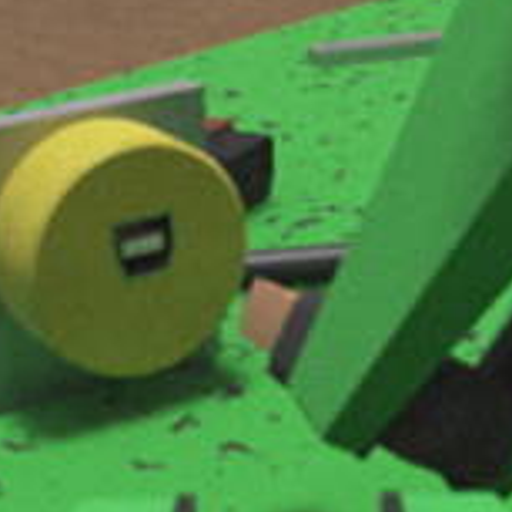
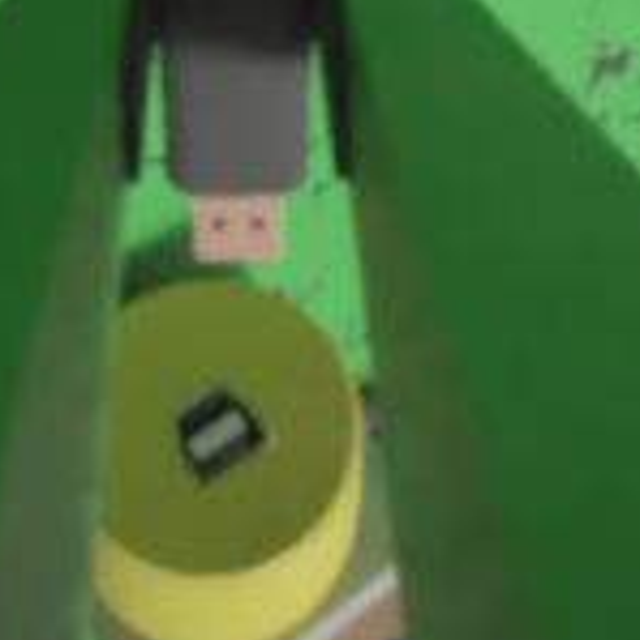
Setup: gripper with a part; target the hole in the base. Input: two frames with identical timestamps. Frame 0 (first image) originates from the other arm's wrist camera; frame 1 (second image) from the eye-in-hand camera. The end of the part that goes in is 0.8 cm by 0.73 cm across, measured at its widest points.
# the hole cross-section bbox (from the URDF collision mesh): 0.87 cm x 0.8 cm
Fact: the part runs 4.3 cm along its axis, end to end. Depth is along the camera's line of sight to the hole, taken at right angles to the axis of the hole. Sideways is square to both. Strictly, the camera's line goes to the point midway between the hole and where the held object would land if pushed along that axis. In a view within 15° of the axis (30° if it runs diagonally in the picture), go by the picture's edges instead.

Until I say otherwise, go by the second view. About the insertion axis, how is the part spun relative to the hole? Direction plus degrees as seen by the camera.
CW 33°
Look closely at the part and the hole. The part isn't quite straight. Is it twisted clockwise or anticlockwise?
clockwise
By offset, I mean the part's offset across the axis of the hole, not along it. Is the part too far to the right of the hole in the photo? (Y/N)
Y
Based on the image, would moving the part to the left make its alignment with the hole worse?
No
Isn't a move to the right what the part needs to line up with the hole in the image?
No
